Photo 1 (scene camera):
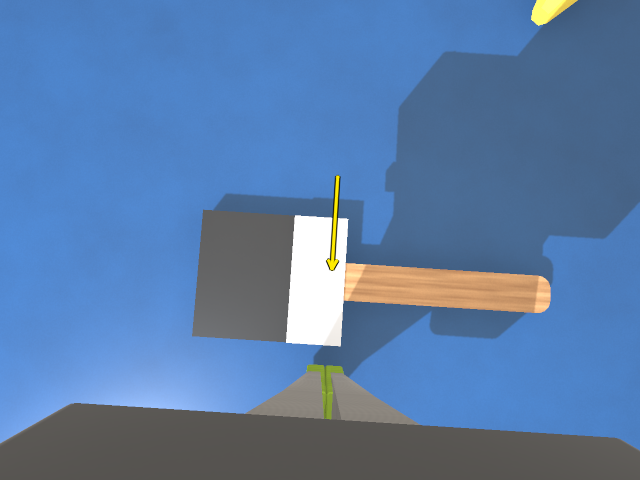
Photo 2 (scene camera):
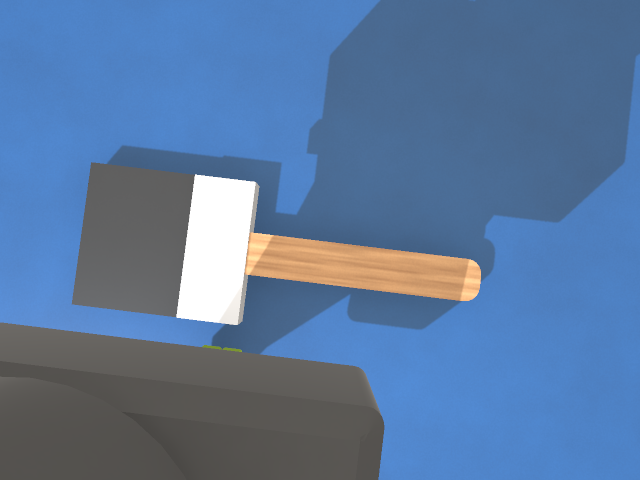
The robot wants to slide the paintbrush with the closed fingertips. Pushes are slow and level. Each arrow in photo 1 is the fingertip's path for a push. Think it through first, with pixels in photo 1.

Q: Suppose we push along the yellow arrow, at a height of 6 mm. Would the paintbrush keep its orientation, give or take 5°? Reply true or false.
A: Center of mass: (330, 280)
Path: (337, 176) to (332, 268)
The line of the push goes through the center of mass.
That leaves almost no lever to turn it.
Answer: true
